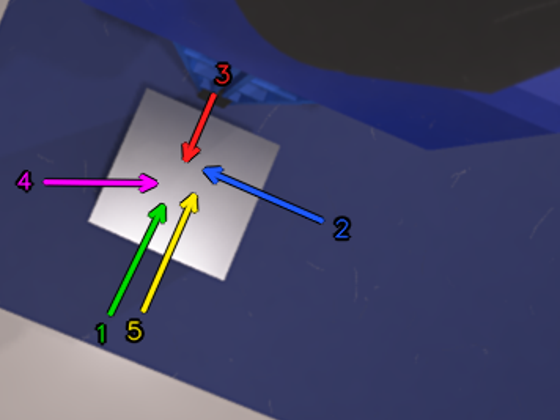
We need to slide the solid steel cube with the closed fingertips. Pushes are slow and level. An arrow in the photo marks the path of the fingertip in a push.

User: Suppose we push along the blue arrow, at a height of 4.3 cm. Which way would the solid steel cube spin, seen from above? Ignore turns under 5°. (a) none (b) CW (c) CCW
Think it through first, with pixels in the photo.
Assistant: The push goes from [321, 220] to [206, 170].
In the photo, it goes mostly left.
The center of mass is at [178, 184].
The push's line passes above the center of mass.
Pushing left, above the center of mass, turns it counterclockwise.
Answer: c
